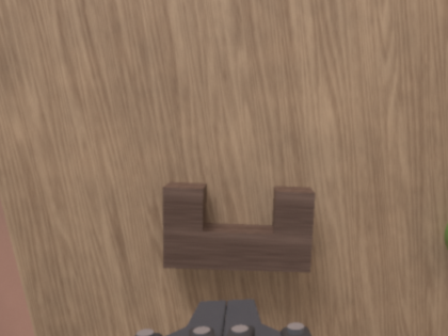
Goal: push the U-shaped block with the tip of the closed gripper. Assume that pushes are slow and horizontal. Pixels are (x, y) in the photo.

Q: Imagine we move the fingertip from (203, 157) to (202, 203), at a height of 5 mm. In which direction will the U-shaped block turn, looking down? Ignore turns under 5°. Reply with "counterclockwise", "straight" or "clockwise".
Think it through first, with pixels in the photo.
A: In the photo, it goes mostly down.
The center of mass is at (238, 232).
The push's line passes left of the center of mass.
Pushing down, left of the center of mass, turns it counterclockwise.
Answer: counterclockwise
